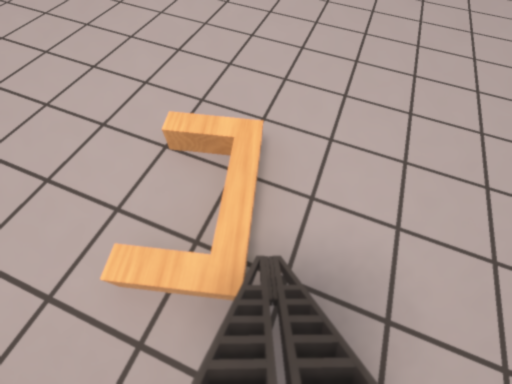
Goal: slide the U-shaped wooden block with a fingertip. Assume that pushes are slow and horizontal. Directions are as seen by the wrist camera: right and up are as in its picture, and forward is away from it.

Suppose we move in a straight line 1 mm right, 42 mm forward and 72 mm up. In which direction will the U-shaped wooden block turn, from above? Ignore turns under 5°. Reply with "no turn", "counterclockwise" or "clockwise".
no turn

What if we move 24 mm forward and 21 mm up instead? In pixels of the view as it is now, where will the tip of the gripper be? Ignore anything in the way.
[267, 212]

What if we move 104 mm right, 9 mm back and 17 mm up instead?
[500, 226]

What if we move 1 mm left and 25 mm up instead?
[265, 207]

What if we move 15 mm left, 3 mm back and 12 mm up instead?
[236, 235]

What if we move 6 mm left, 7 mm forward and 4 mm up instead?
[255, 246]

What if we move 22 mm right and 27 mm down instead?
[313, 314]

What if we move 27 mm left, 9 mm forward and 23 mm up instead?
[216, 210]

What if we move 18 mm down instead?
[268, 295]
